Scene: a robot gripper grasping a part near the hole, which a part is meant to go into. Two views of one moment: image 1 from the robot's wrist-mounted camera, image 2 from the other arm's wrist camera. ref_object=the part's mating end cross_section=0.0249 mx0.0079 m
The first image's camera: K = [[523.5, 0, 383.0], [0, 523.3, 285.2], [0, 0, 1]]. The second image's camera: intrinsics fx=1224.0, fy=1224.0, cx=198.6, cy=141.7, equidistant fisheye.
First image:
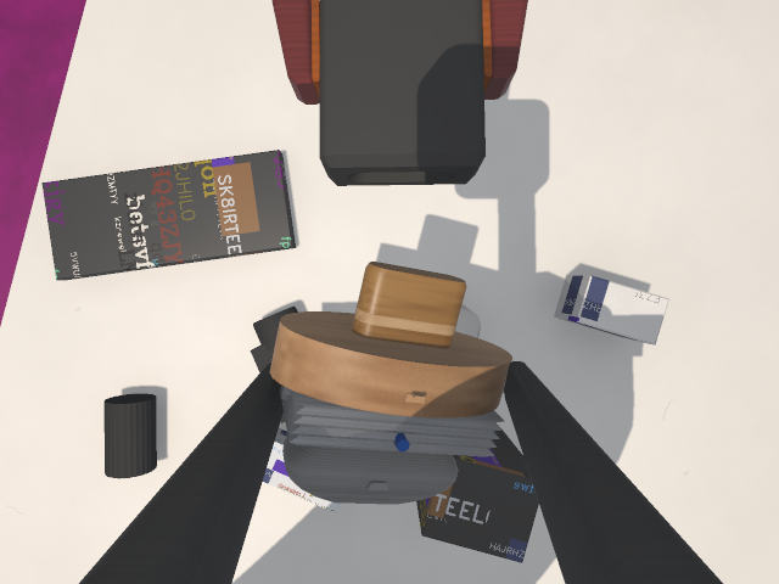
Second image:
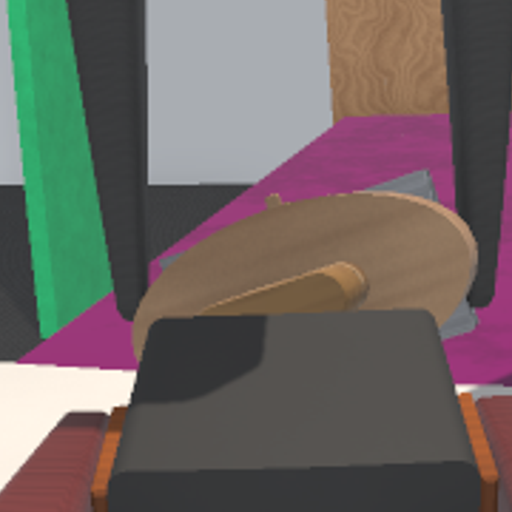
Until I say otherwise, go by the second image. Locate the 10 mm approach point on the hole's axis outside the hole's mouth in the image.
(293, 348)

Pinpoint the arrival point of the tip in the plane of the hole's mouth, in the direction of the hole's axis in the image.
(266, 381)

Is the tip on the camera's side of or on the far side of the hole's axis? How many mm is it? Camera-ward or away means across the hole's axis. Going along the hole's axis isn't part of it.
far side, 0.1 mm

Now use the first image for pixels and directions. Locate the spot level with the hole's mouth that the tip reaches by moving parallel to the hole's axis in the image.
(417, 177)

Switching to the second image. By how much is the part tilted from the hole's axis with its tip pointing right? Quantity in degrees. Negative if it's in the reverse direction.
-14

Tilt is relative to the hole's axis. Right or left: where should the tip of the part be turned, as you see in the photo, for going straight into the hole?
right

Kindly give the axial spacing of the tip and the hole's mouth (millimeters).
22.3 mm

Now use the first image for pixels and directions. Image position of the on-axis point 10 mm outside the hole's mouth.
(402, 219)

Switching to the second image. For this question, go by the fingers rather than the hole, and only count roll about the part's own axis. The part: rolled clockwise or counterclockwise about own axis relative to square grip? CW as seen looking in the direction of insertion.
clockwise

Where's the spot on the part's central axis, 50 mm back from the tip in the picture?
(338, 282)

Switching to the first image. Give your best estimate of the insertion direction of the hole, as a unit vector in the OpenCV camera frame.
[-0.01, -1.00, 0.07]

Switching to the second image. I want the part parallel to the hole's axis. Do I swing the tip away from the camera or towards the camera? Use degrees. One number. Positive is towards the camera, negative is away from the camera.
-15

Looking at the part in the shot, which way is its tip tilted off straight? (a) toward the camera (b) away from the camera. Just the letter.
a

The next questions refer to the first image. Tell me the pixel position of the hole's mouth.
(401, 177)

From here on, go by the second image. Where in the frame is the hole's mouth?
(294, 380)

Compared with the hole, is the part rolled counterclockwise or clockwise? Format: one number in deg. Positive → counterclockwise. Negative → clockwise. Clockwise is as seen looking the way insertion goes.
-19

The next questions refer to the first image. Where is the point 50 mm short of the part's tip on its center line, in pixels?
(370, 464)

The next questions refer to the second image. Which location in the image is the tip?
(268, 315)

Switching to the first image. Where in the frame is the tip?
(418, 272)

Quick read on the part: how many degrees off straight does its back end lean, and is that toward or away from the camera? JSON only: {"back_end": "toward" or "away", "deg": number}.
{"back_end": "away", "deg": 15}
